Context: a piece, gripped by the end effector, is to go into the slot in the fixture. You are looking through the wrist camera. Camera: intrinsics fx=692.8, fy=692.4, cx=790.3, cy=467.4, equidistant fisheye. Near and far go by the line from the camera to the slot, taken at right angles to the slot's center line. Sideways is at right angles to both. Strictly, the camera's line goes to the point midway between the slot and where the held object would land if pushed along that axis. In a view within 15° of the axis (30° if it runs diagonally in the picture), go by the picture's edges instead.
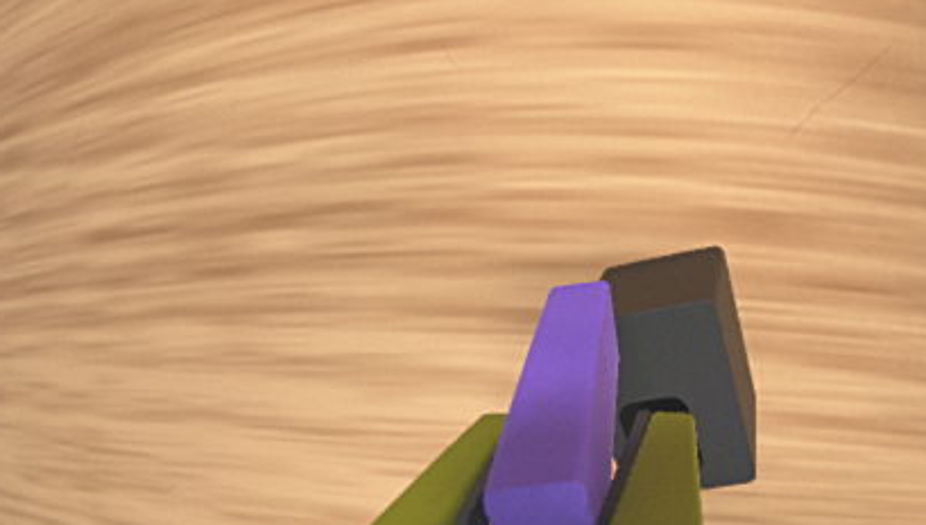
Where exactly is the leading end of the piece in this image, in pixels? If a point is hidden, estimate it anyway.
(584, 325)
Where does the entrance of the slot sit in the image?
(661, 439)
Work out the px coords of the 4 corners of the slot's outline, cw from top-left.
(614, 406), (683, 393), (706, 471), (641, 481)
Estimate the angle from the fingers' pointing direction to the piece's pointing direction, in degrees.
13 degrees
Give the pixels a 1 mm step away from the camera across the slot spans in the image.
3.4
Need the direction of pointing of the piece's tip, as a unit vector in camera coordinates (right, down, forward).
[-0.18, -0.56, 0.80]
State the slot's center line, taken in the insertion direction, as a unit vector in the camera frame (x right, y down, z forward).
[-0.04, -0.59, 0.80]
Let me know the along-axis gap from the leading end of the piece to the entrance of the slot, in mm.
21.2 mm
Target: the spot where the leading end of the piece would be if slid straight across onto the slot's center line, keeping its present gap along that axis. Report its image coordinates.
(650, 494)
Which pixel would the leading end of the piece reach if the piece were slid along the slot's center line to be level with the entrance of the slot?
(606, 284)
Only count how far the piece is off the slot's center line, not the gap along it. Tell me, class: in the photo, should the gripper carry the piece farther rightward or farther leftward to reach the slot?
It should carry it farther rightward.
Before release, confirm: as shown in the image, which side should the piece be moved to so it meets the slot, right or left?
Right
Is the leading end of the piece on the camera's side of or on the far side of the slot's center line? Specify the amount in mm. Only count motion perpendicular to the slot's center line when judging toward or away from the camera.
Camera's side, 34.3 mm
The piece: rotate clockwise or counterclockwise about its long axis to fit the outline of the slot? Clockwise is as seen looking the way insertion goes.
Counterclockwise
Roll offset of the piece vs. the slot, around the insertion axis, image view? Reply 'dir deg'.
cw 9
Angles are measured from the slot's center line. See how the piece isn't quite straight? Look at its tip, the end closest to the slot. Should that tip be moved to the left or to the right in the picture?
Right
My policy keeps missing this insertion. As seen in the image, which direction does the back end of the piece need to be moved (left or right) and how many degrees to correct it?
Left, 7 degrees
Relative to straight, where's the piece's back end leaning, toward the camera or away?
It's leaning toward the camera.
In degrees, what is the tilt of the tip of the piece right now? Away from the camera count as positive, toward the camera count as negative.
+4°
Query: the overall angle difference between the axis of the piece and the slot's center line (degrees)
8 degrees
